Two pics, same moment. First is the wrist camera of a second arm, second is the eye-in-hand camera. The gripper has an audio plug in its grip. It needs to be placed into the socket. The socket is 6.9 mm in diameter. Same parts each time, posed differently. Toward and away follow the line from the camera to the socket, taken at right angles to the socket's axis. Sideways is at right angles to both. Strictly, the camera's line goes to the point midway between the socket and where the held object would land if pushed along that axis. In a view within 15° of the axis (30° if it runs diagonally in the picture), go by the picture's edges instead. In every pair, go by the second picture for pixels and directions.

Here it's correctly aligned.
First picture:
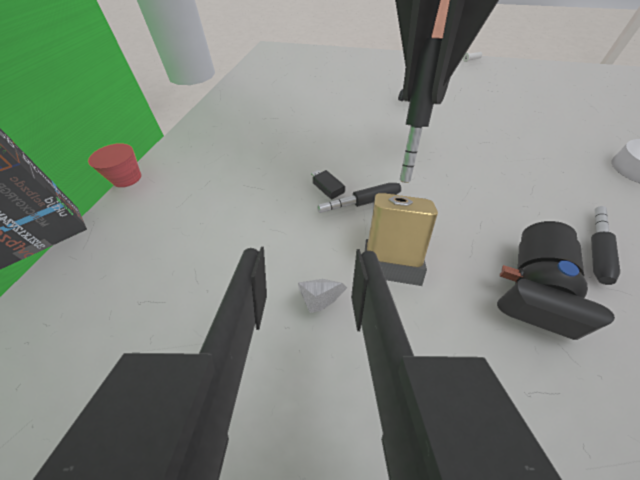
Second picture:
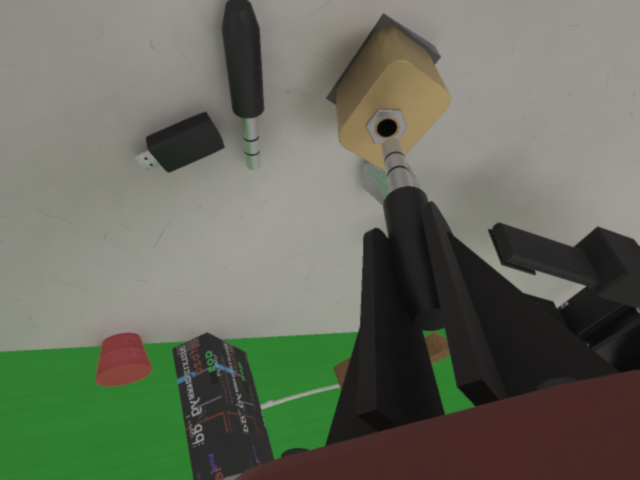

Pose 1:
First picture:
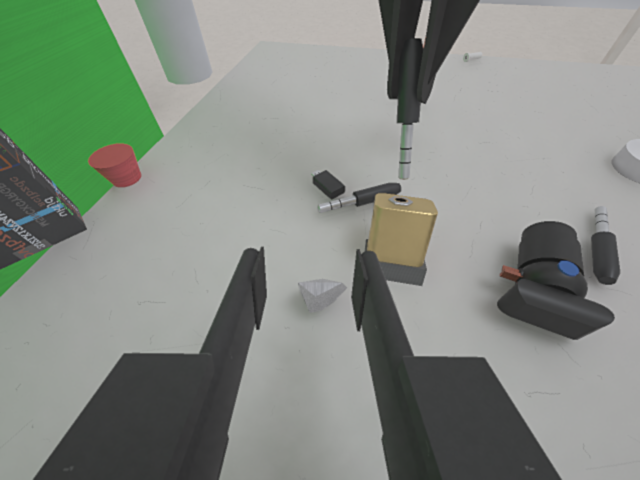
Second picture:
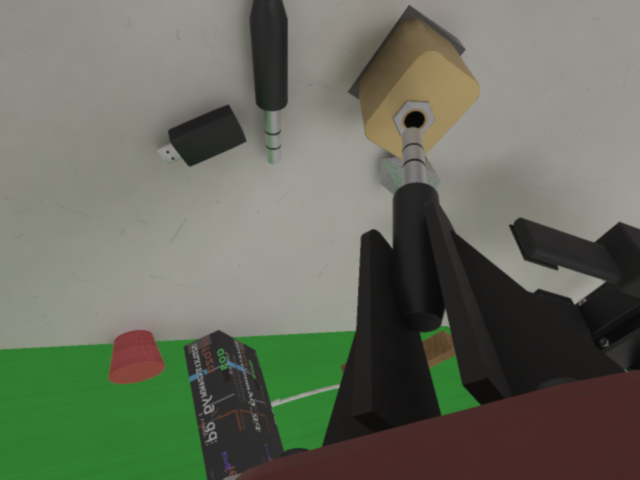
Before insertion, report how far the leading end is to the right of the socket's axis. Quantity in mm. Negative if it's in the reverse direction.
-2.1
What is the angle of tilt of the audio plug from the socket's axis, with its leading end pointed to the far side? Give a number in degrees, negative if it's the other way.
-1
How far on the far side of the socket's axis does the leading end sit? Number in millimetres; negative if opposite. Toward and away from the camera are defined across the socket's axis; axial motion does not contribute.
-2.4
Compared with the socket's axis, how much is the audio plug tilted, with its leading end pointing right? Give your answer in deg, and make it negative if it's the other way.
8
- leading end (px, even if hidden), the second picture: (412,134)
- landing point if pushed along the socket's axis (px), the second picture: (406,116)
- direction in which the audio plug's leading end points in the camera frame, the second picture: [0.12, -0.74, 0.67]
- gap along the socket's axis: 11.7 mm

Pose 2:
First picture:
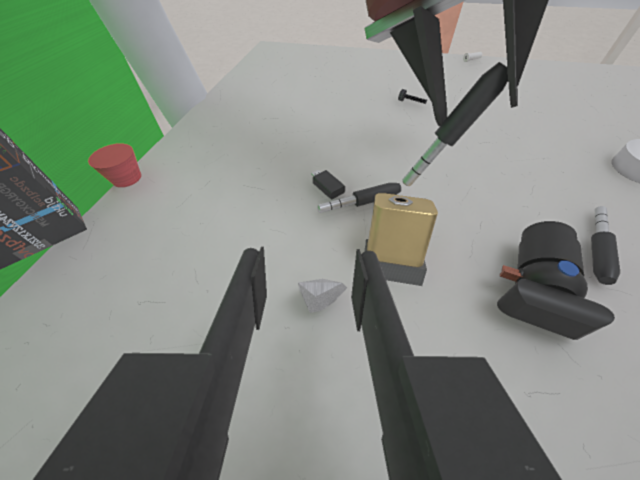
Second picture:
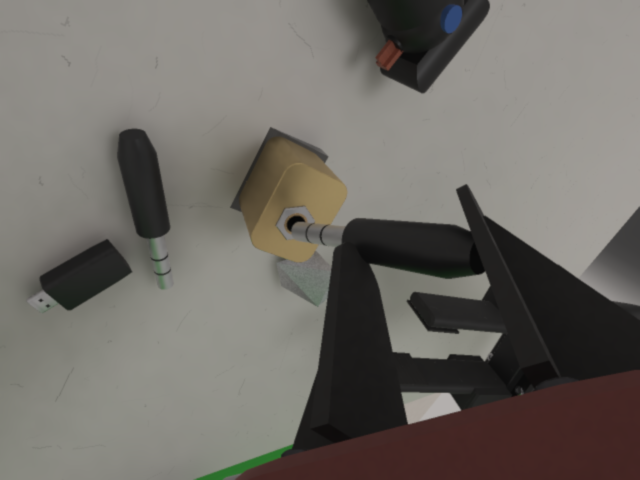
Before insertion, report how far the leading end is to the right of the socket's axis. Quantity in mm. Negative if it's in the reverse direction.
-0.6
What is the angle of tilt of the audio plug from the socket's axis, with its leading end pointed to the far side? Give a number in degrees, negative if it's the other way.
9
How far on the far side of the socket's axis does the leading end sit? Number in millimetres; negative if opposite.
-2.5
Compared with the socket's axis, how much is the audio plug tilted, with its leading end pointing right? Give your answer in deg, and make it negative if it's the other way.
-27
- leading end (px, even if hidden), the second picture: (297,231)
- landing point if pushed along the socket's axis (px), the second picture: (291,219)
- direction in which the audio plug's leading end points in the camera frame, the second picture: [-0.59, -0.09, 0.80]
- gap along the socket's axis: 9.2 mm
